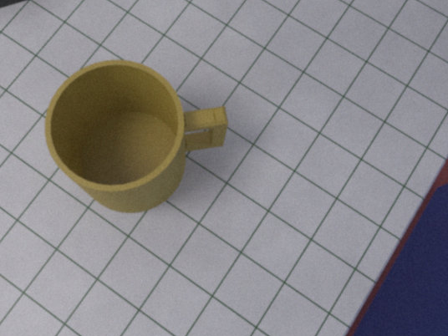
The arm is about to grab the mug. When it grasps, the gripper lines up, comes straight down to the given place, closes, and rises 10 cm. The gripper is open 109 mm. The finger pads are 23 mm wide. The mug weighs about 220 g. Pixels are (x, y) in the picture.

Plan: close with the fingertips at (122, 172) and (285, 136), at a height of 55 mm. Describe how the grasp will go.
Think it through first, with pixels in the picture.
Way in: clear.
The fingers overlap it by 27 mm from their tips.
Width at the pads: 6 mm
Once gripped, the pads press on it about 10° from head-on.
Weight: about 220 g
Center of mass: (134, 145), 34 mm horizontally from the middle of where it's gripped
The pads can hold that.
Answer: It's held firmly, and lifts cleanly.
